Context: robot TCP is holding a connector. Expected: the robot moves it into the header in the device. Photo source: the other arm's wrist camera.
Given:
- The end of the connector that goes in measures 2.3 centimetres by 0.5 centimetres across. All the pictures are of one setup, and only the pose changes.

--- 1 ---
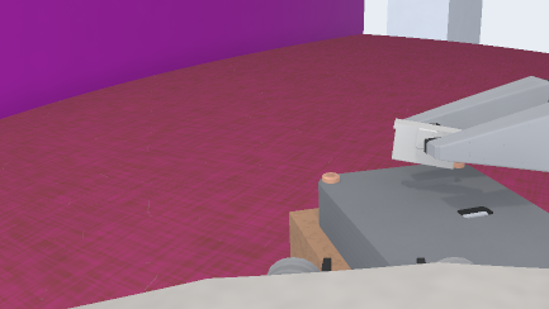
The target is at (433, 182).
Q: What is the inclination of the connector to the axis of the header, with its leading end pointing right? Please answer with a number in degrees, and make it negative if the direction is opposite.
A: -4.8
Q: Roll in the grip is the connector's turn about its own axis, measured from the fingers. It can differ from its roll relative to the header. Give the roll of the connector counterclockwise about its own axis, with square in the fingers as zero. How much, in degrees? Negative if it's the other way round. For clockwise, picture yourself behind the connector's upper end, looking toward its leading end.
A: -31.8
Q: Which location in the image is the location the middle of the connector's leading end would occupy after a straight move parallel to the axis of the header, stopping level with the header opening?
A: (420, 183)
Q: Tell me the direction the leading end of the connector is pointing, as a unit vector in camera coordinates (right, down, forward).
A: [-0.10, 0.88, 0.47]
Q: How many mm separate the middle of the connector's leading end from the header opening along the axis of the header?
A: 8.4 mm

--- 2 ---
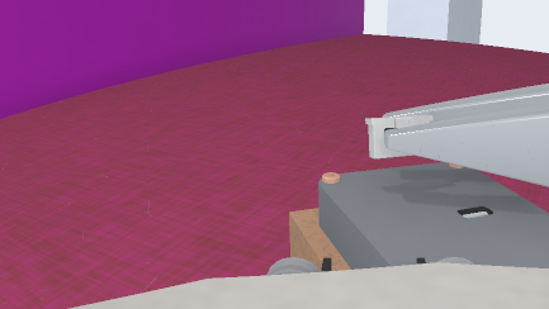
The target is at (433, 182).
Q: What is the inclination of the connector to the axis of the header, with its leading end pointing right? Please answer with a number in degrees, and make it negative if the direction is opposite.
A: 5.4
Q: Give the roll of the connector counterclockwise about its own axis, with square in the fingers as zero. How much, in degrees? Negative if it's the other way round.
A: 23.7
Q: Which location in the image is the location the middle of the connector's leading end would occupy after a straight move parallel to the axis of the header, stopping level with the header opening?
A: (398, 183)
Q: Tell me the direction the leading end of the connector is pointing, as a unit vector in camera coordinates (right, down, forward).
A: [0.04, 0.97, 0.22]
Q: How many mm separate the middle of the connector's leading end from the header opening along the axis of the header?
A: 11.0 mm

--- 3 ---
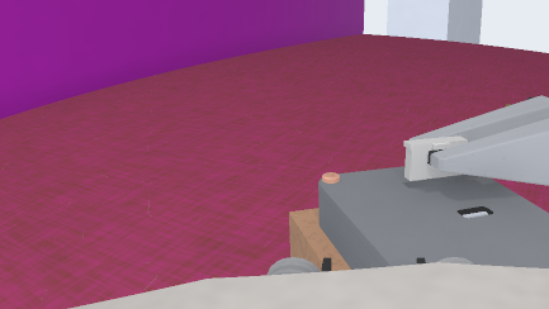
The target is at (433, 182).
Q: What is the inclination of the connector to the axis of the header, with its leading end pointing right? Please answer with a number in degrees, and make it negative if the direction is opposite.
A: 0.0
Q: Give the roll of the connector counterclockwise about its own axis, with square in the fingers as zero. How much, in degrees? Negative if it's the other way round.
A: 0.0
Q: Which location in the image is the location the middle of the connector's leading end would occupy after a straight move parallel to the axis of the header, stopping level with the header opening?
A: (433, 182)
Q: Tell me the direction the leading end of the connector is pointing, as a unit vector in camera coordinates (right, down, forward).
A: [-0.03, 0.92, 0.39]
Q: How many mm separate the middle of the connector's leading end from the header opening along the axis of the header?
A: 2.4 mm

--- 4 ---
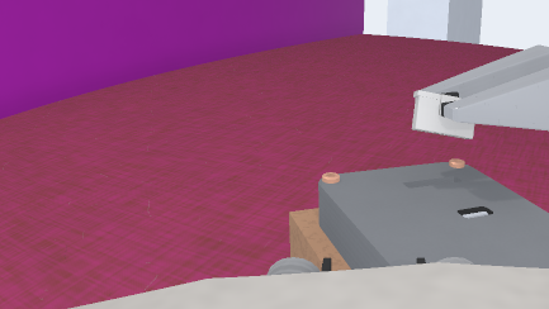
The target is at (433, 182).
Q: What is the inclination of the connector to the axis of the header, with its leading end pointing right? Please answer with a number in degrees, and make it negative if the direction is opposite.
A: -2.5
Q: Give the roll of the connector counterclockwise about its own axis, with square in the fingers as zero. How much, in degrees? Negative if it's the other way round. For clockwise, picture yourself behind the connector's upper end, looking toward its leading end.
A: -18.4
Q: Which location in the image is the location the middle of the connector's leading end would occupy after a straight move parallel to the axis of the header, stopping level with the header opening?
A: (438, 181)
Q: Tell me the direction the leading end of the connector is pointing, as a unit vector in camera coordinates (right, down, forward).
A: [-0.13, 0.99, 0.04]
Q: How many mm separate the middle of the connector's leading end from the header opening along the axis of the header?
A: 18.7 mm

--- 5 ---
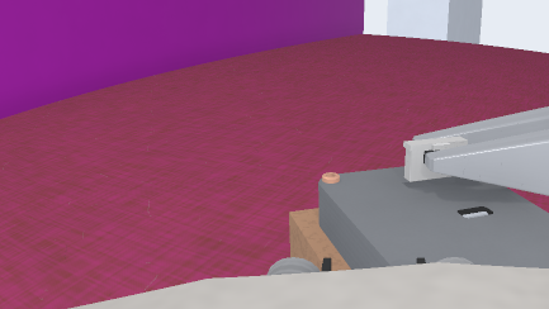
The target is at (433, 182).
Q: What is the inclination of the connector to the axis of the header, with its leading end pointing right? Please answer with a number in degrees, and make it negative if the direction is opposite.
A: 0.2
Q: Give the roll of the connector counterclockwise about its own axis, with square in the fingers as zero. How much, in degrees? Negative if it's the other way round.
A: 14.1
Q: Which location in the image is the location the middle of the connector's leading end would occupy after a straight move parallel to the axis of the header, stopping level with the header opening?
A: (433, 182)
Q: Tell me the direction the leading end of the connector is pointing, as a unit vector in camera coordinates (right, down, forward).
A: [-0.03, 0.92, 0.39]
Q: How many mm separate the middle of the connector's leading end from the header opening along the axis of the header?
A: 2.3 mm

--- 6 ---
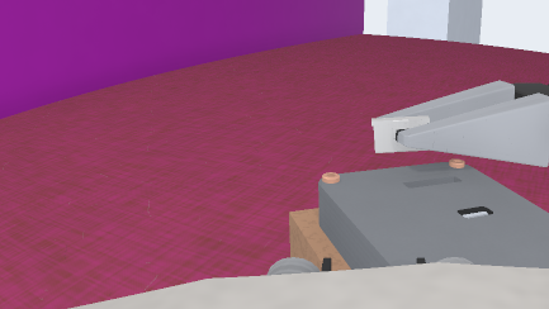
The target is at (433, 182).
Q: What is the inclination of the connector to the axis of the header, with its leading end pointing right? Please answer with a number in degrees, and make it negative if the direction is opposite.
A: 6.1
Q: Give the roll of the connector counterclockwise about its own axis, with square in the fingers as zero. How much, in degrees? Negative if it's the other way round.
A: -24.1
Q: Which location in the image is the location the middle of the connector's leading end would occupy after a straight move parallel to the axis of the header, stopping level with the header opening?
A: (401, 156)
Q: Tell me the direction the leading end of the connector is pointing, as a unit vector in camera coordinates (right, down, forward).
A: [0.07, 0.94, 0.34]
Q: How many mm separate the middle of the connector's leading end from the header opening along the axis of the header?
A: 2.7 mm

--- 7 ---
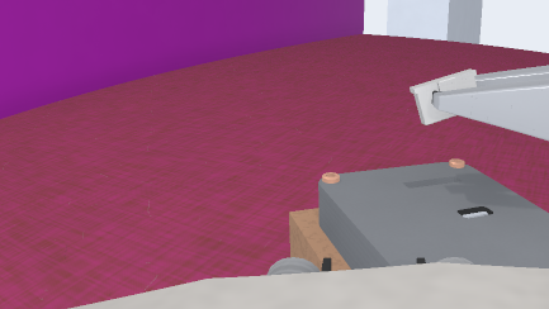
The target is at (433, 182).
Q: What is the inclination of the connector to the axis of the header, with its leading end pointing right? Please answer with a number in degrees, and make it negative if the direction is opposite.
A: 18.1
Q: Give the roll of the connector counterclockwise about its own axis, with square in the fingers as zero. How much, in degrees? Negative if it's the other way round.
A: 12.7
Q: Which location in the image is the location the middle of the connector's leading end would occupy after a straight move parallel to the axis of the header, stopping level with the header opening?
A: (445, 181)
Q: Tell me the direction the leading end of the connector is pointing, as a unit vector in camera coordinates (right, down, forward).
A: [0.28, 0.89, 0.35]
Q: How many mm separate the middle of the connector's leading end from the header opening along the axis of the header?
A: 26.0 mm

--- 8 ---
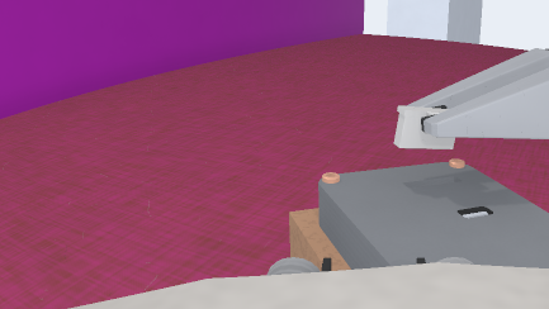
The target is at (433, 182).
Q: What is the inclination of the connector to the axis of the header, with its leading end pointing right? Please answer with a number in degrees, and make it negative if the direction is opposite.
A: -7.2
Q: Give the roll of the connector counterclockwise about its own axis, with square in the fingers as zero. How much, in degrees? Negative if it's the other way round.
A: 0.4
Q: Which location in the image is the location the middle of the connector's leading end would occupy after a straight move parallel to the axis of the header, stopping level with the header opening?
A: (420, 183)
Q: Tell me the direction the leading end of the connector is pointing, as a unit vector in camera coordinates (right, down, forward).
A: [-0.16, 0.90, 0.40]
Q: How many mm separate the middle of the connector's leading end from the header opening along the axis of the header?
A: 14.5 mm
